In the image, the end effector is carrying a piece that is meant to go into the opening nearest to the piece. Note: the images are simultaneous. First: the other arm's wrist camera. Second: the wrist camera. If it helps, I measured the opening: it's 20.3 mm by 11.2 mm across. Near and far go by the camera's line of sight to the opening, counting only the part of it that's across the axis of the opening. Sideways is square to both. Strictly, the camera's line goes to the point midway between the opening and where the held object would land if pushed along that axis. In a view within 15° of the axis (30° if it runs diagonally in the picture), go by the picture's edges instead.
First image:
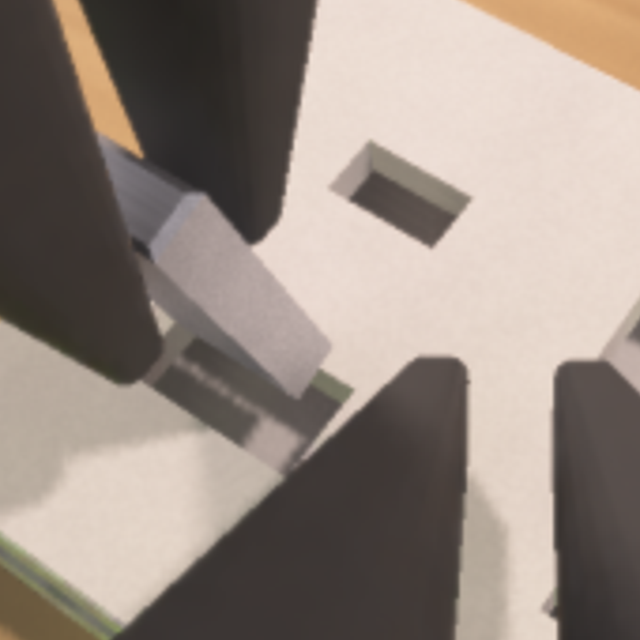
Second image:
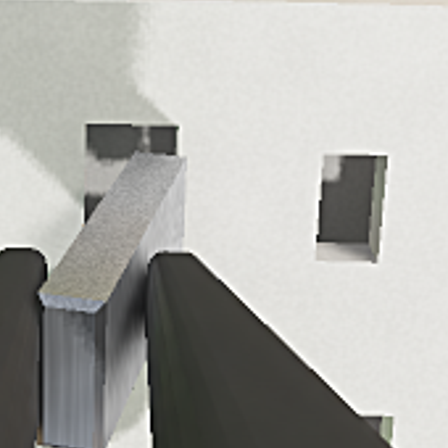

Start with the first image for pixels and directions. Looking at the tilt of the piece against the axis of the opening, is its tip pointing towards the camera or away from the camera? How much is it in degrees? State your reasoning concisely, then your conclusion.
Tip at x=257, y=337
30 mm back along its center line: x=153, y=233
If it were straight, that would be at x=207, y=168
The difference has a component of 40.1 px towards the camera
At about 9.87 px/mm, that's 40.1 / 9.87 = 4.1 mm
Its tail end leans asin(4.1 / 30) = 8° that way, so its tip points away from the camera
Answer: 8° away

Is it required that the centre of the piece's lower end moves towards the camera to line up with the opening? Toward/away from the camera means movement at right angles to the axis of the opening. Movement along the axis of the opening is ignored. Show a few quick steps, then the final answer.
The first image: tip at x=257, y=337, opening at x=241, y=381
The second image: tip at x=160, y=212, opening at x=129, y=202
Let g be the gap along the axis, d the offset away from the first image's camera, and s the offset to the right in the first image
s ≈ 2.8 mm
In the first image it looks 3.6 mm out along the axis: 0.47 g + 0.88 d - 0.02 s = 3.6
In the second image it looks 1.3 mm out along the axis: 0.36 g - 0.72 d + 0.6 s = 1.3
Solving: g = 3.5 mm, d = 2.3 mm
Answer: Yes

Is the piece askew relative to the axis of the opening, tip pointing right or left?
Right

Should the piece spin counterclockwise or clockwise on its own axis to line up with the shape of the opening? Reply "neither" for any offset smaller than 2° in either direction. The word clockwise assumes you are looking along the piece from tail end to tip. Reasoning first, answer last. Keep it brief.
Across its tip, its midline runs from x=243, y=356 to x=270, y=318
Matched to the opening, that would run from x=243, y=356 to x=270, y=318
So it's rolled about 0°
Answer: neither
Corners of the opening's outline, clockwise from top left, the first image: x=200, y=292, x=355, y=390, x=285, y=478, x=128, y=373
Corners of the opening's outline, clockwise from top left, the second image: x=86, y=123, x=178, y=125, x=171, y=279, x=82, y=276
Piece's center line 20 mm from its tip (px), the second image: x=123, y=279
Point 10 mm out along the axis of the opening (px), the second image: x=131, y=234
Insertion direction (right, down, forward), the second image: [0.02, -0.27, 0.96]
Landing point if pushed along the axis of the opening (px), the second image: x=159, y=201
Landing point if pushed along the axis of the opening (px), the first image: x=262, y=353

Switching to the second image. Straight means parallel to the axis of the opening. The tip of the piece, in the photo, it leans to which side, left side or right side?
right

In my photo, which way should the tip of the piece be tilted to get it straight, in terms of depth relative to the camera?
Toward the camera

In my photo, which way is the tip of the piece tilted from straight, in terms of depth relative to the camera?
Away from the camera
